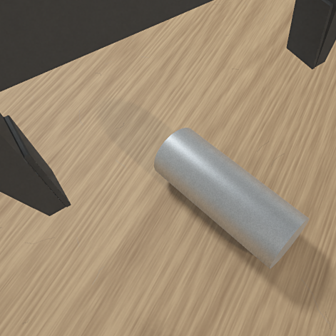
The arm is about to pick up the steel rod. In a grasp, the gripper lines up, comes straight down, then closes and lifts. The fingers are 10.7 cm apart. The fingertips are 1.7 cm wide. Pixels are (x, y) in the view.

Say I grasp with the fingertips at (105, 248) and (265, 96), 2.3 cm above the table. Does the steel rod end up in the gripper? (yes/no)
no
